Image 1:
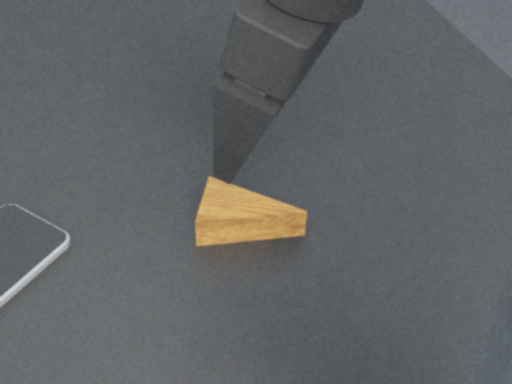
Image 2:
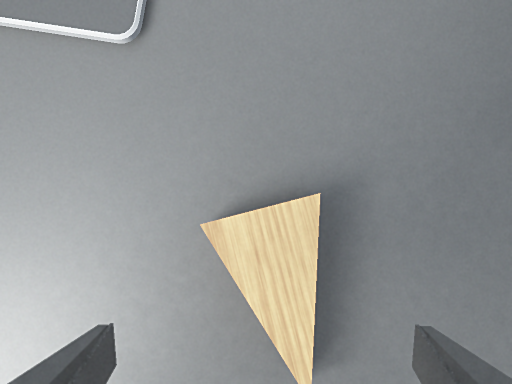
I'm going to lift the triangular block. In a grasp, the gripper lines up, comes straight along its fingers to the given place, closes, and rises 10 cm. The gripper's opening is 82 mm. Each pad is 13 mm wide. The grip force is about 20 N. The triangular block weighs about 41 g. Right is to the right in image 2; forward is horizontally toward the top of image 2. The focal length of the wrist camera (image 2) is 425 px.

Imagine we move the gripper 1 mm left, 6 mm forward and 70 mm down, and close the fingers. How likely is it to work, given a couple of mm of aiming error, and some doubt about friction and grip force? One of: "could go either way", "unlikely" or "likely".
could go either way

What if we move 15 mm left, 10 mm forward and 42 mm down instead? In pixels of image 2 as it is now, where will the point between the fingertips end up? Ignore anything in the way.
(222, 284)

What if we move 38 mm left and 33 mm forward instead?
(128, 224)
